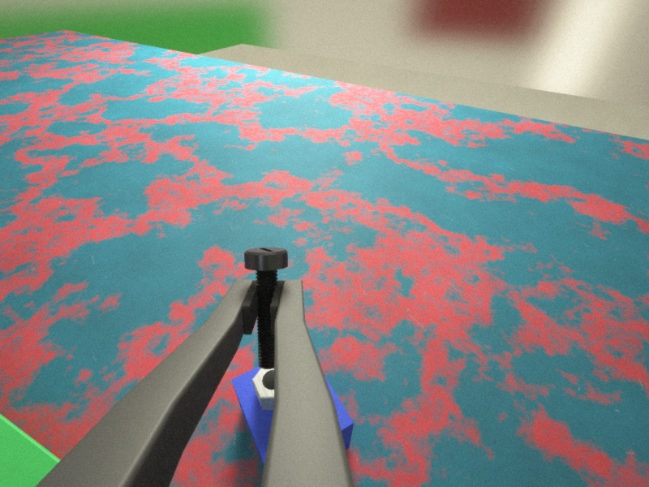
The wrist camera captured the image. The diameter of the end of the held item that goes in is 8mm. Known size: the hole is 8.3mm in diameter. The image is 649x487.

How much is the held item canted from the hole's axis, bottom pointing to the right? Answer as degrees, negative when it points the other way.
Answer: -8
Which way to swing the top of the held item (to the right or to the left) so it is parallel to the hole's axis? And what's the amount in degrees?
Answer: 8° left
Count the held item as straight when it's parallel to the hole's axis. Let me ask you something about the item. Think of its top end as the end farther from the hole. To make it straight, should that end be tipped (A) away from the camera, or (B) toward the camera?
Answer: B
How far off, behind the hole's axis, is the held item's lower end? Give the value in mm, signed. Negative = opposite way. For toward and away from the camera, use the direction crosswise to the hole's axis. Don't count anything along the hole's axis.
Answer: -0.5
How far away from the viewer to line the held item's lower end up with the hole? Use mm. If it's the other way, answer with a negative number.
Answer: 0.5
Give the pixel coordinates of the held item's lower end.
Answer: (269, 364)
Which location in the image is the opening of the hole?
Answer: (272, 379)
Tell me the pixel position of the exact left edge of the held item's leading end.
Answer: (258, 365)
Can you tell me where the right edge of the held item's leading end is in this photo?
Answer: (279, 363)
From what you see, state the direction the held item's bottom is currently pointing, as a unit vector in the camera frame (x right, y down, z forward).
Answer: [0.01, 0.99, 0.13]
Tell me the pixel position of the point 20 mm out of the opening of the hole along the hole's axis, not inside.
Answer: (267, 351)
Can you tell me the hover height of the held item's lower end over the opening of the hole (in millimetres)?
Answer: 12.4
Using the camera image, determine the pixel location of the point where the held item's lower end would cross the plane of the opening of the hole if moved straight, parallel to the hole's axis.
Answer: (271, 381)
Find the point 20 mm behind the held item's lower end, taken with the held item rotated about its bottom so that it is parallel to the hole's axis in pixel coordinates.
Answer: (263, 332)
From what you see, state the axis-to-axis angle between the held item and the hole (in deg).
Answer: 34
